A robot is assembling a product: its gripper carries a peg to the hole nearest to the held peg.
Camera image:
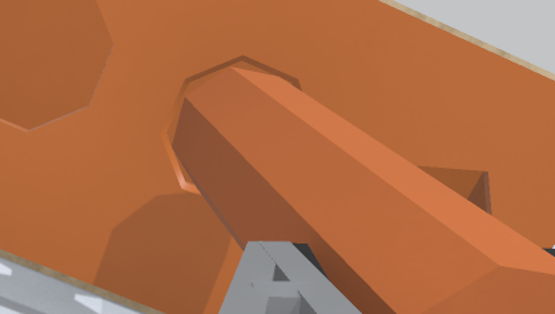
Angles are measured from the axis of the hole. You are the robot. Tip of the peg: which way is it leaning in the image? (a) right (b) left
b
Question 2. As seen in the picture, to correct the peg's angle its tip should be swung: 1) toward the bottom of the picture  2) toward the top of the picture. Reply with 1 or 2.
1
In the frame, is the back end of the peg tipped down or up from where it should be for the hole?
down
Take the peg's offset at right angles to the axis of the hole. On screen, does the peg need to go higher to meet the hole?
No
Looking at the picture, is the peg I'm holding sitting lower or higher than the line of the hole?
higher
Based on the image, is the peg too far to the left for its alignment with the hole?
Yes
